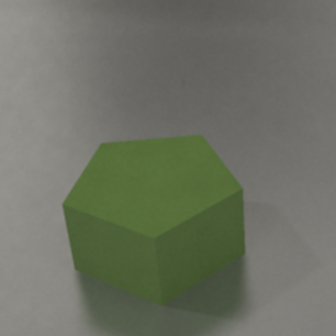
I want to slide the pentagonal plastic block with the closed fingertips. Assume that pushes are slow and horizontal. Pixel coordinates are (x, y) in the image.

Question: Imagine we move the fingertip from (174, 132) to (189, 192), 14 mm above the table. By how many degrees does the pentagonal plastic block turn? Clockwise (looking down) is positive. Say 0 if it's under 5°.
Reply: 18

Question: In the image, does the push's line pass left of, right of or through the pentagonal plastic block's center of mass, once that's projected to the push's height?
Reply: Right of it

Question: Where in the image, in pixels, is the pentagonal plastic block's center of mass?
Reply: (156, 212)

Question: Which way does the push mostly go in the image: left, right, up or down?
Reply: down
